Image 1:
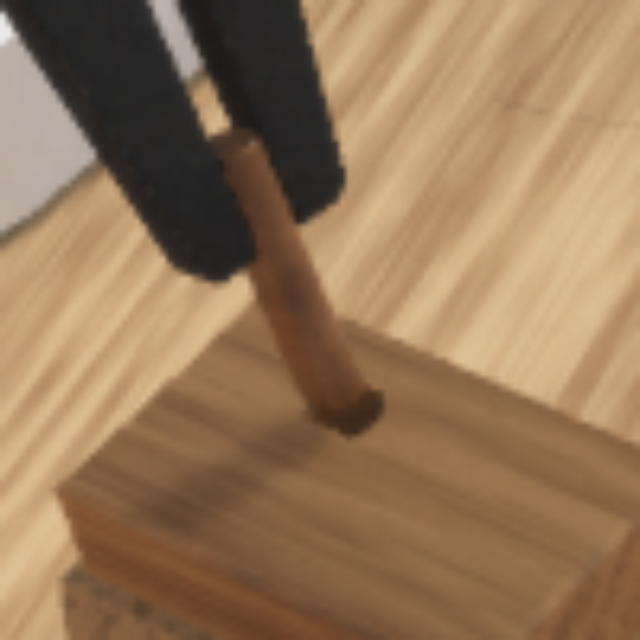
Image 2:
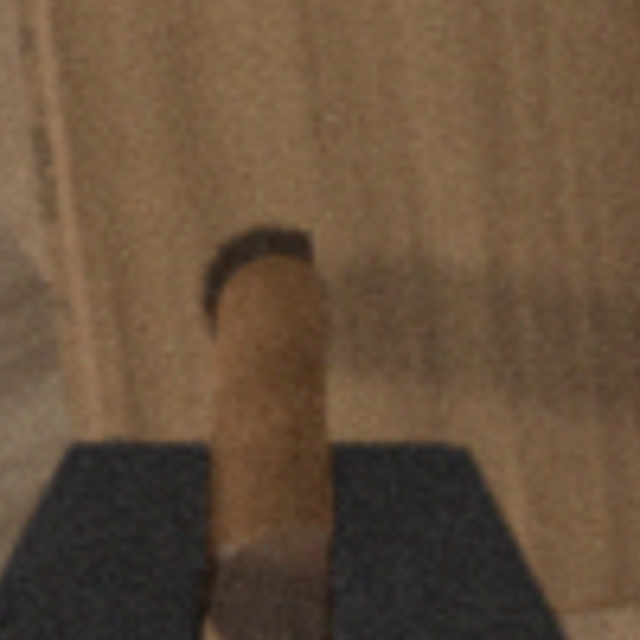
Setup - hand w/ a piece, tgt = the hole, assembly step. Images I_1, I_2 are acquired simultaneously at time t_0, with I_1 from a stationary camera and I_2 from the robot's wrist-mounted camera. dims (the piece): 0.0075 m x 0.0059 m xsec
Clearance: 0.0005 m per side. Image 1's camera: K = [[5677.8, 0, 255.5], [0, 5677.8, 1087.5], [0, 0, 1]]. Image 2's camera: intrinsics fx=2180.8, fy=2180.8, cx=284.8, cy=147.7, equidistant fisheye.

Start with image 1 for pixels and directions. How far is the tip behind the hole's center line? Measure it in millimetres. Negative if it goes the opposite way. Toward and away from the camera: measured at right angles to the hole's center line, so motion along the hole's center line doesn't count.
0.3

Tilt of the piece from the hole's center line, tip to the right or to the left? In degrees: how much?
right, 4°

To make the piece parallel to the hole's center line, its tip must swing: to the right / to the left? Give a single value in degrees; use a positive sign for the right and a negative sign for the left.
-4

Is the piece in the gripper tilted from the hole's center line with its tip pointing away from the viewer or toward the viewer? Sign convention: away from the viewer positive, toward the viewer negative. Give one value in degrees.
-12

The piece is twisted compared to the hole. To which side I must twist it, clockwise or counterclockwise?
Counterclockwise

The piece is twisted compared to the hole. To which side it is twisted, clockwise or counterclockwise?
Clockwise

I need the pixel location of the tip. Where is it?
(333, 397)

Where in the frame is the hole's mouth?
(343, 411)

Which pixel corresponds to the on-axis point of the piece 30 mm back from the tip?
(231, 164)

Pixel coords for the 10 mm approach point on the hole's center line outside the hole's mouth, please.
(320, 343)

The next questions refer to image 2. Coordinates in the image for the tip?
(282, 313)

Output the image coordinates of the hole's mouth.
(276, 297)

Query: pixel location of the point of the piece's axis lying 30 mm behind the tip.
(284, 574)

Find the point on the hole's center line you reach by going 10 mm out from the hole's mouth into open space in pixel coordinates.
(282, 331)

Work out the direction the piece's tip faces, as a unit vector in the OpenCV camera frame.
[0.00, -0.33, 0.94]

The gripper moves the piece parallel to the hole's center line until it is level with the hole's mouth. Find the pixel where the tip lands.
(281, 306)

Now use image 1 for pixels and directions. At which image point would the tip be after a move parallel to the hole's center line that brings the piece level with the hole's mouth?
(338, 411)

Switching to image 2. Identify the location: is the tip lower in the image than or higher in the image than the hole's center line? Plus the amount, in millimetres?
lower, 0.5 mm

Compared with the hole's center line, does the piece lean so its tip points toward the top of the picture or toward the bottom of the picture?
up

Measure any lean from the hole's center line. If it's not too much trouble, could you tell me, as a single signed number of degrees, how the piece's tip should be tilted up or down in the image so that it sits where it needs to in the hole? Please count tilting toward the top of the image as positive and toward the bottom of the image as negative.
-13°
